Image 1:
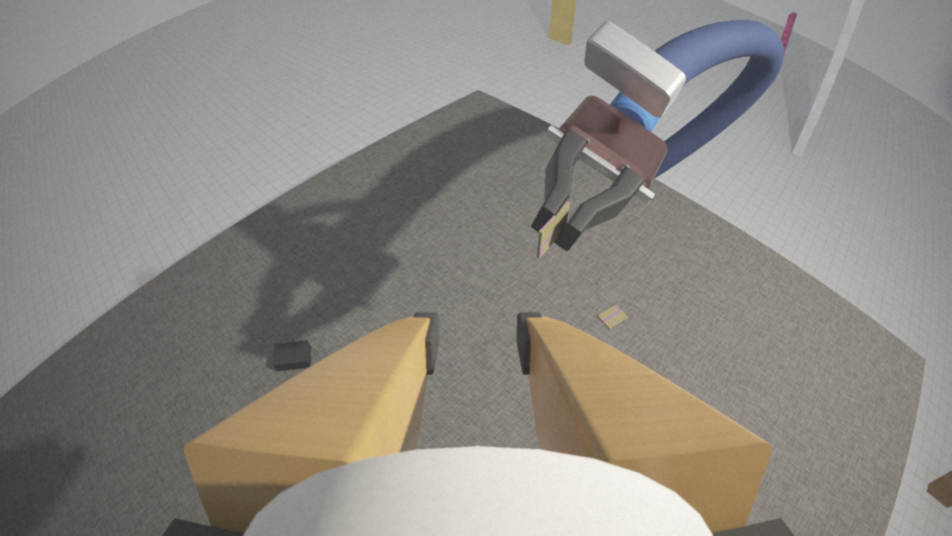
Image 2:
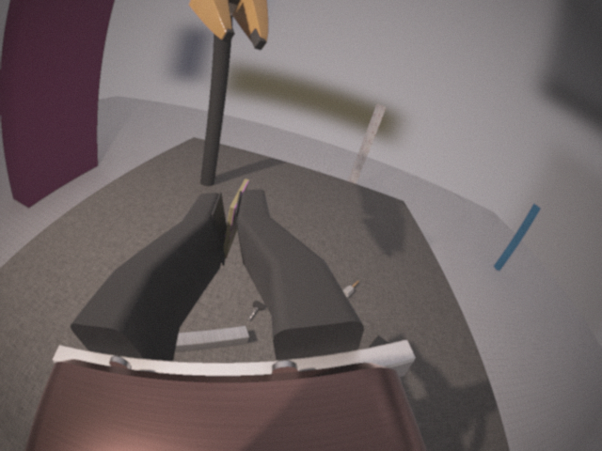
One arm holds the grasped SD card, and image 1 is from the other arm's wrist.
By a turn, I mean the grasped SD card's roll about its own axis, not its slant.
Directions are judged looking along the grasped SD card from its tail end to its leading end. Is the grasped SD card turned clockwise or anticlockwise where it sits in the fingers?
Clockwise
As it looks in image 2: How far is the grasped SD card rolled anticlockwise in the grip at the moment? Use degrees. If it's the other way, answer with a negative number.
-16.9
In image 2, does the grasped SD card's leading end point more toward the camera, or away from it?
Away
